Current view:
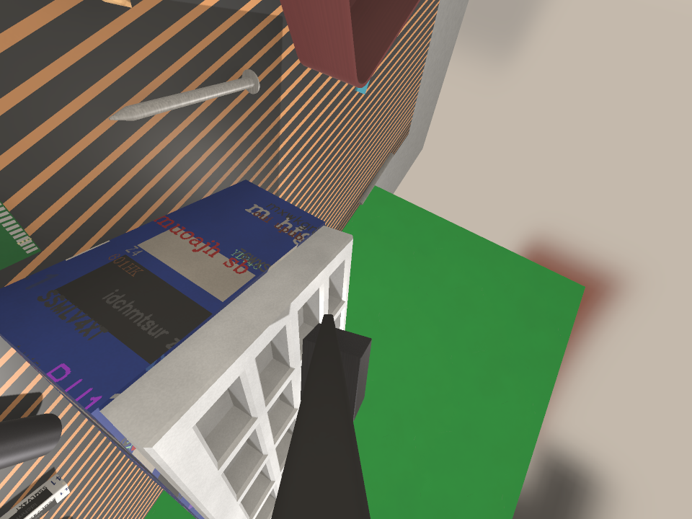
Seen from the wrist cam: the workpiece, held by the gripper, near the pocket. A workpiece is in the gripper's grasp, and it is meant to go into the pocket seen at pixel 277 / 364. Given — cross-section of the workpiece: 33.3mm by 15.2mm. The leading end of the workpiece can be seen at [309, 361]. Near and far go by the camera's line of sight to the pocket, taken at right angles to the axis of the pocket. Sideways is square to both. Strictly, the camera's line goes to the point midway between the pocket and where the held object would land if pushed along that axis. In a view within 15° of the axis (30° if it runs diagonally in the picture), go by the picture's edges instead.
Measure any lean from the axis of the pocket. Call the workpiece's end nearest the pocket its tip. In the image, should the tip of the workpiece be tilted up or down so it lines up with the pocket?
up

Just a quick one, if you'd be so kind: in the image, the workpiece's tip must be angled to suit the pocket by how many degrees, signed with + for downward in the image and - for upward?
-8°

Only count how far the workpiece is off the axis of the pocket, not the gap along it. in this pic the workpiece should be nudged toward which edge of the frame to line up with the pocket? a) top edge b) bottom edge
b

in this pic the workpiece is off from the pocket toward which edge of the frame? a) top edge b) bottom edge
a

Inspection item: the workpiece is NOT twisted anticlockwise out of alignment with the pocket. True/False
True

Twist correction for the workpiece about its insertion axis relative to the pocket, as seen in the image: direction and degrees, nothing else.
counterclockwise 18°

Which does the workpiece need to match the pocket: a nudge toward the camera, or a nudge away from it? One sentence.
It needs a nudge away from the camera.

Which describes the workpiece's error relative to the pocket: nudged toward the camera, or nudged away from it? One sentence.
It's nudged toward the camera.

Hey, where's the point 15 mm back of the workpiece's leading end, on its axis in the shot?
[338, 371]

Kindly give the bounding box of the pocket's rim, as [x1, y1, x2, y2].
[258, 324, 292, 402]

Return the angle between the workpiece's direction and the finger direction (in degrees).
66

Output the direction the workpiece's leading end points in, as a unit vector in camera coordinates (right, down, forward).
[-0.93, -0.19, 0.33]

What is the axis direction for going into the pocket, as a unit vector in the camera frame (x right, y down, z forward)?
[-0.88, -0.33, 0.34]

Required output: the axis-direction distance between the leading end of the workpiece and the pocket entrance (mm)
18

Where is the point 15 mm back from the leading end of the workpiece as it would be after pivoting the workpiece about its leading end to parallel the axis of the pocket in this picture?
[337, 375]

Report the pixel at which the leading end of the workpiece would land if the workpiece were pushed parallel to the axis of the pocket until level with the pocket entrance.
[278, 344]
